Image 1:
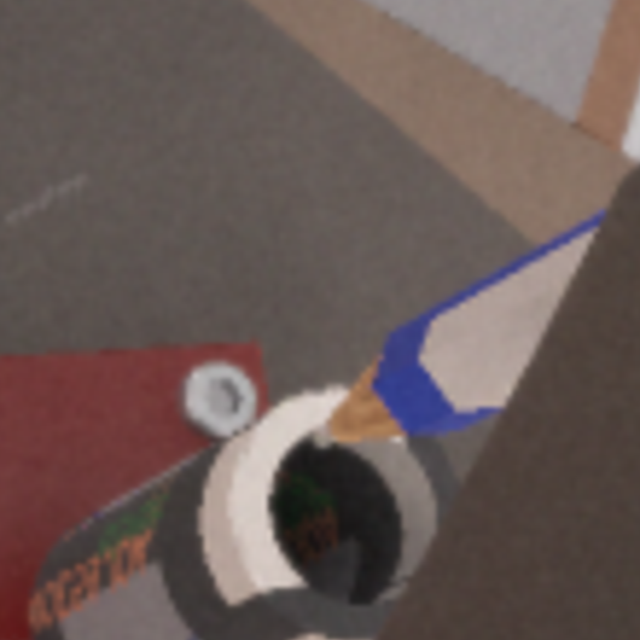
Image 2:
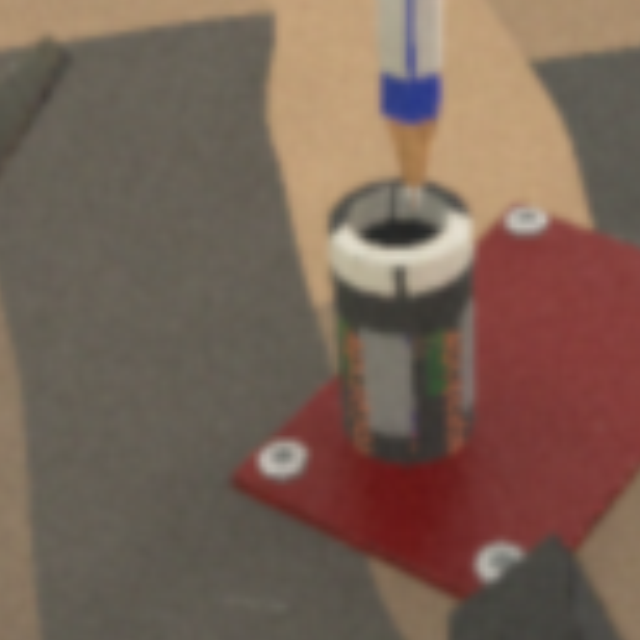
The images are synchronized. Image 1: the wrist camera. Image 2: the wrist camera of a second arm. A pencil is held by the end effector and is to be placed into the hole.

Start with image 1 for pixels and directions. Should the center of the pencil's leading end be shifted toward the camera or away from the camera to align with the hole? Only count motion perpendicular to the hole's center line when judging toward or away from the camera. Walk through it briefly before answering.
Image 1: leading end at (318, 438), hole at (354, 512)
Image 2: leading end at (414, 207), hole at (399, 218)
Let g be the gap along the axis, d the offset away from image 1's camera, and s the offset downward in image 1
s ≈ -5.9 mm
In image 1 it looks 0.0 mm out along the axis: 0.52 g + 0.85 d + 0.02 s = 0.0
In image 2 it looks 1.2 mm out along the axis: 0.8 g + 0.17 d + 0.57 s = 1.2
Solving: g = 6.5 mm, d = -3.9 mm
Answer: away
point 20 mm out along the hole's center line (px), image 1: (496, 441)
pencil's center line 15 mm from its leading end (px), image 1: (423, 382)
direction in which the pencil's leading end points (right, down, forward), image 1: [-0.64, 0.34, 0.69]
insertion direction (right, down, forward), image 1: [-0.64, 0.35, 0.69]
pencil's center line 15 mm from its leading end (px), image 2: (411, 108)
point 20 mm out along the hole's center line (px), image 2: (392, 90)
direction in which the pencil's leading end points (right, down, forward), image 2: [0.04, 0.77, 0.64]
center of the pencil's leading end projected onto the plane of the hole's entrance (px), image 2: (416, 248)
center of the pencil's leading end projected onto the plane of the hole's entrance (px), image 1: (275, 462)
